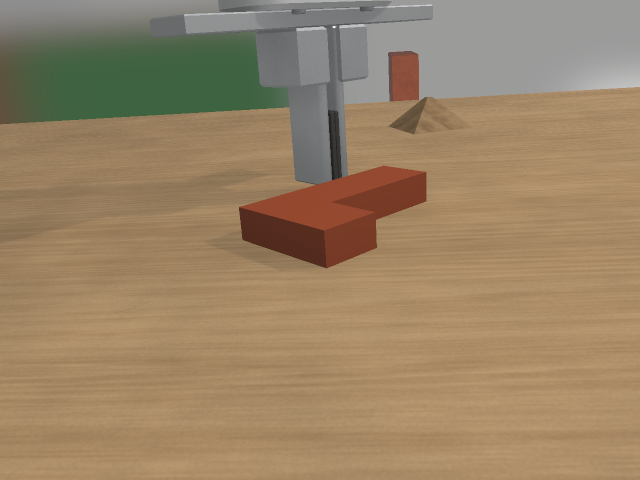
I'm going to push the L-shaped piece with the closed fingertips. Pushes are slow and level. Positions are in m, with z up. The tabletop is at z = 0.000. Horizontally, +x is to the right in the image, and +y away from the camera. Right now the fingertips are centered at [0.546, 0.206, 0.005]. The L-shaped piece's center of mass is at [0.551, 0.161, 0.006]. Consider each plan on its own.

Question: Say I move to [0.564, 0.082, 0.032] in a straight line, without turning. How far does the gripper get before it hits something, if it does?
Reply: About 0.015 m

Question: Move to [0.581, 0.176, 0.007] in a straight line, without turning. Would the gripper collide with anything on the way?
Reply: Yes.

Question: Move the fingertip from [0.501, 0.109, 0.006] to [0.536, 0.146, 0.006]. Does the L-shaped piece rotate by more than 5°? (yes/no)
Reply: no

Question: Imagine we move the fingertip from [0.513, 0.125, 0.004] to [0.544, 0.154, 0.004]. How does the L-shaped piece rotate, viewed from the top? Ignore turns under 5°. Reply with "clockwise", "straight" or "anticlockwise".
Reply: straight

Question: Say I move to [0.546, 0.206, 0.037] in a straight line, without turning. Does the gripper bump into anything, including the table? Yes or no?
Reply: No

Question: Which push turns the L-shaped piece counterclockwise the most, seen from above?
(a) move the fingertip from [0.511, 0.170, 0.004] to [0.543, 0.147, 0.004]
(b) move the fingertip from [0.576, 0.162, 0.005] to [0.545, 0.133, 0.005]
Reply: (a)

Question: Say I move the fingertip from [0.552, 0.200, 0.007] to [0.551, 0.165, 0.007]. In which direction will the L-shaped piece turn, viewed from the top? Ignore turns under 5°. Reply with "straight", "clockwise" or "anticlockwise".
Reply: clockwise

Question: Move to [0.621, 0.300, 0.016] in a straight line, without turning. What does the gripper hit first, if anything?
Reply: Nothing

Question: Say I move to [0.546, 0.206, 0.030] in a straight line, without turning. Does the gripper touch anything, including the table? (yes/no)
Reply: no

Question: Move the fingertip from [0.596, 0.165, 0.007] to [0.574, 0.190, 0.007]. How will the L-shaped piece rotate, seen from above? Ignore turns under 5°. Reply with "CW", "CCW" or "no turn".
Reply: CCW

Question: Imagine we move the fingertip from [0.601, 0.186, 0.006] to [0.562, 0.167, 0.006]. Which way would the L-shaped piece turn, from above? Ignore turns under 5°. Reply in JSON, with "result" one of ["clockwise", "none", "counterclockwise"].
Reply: {"result": "counterclockwise"}

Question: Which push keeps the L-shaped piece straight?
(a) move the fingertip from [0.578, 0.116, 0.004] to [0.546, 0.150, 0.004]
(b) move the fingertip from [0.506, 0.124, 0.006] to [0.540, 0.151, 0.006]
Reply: (b)
